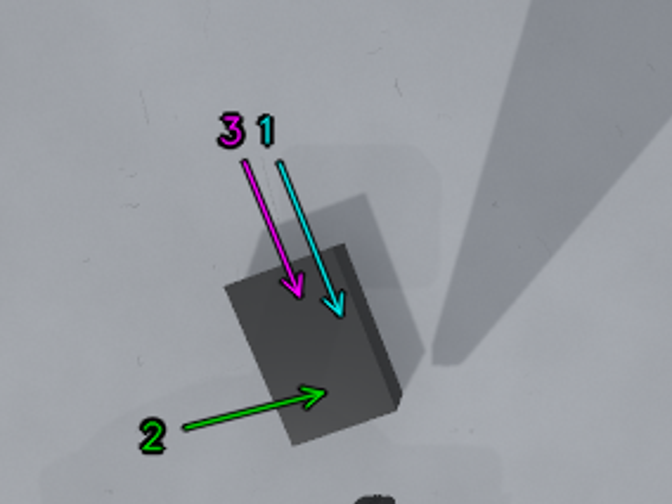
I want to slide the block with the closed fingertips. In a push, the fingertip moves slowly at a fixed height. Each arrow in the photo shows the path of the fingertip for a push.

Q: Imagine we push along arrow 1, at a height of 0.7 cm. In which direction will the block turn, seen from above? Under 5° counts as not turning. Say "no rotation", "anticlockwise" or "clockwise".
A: clockwise
